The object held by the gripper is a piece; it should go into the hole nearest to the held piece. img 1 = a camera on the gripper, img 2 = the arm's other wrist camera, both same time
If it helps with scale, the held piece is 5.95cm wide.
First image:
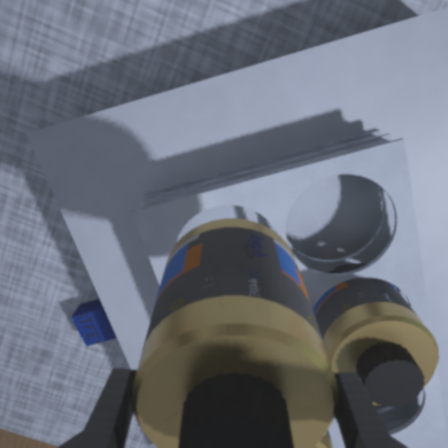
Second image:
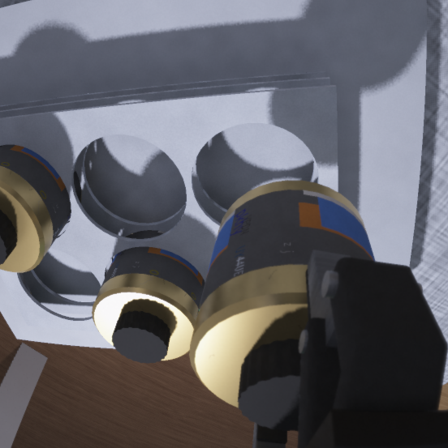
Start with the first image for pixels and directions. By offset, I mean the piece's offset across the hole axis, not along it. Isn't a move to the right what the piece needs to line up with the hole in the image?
No
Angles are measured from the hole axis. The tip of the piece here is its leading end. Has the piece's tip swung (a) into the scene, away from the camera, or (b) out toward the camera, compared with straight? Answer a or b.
b
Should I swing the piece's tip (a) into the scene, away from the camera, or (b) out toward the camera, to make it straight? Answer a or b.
a
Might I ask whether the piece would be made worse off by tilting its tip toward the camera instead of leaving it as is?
Yes
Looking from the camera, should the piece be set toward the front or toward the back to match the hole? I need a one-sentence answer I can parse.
It should be set toward the back.
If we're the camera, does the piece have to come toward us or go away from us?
away from us
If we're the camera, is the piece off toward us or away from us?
toward us
